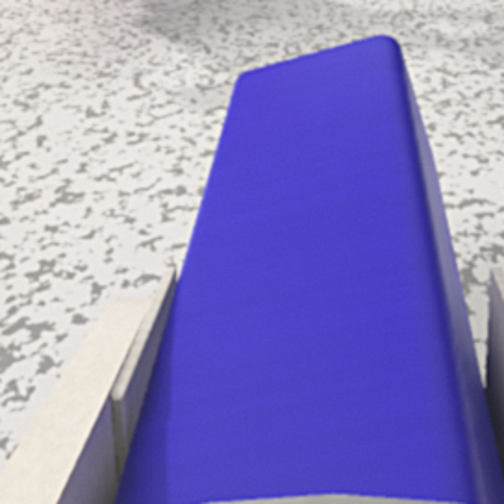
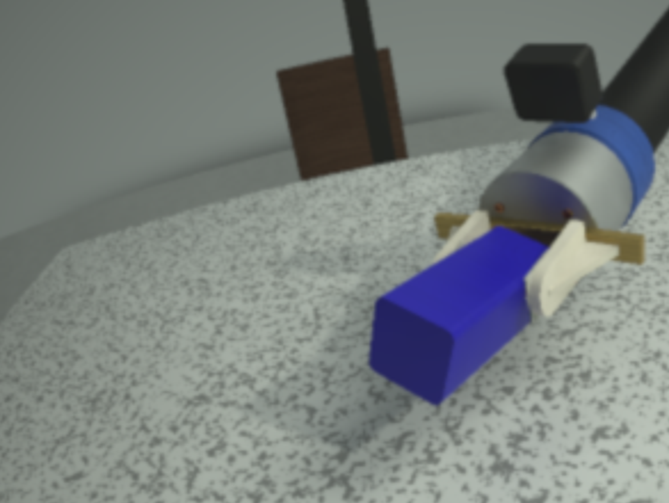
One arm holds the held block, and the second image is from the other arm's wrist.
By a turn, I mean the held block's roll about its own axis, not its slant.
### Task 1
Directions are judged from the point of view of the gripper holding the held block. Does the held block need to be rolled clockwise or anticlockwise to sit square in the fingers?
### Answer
clockwise
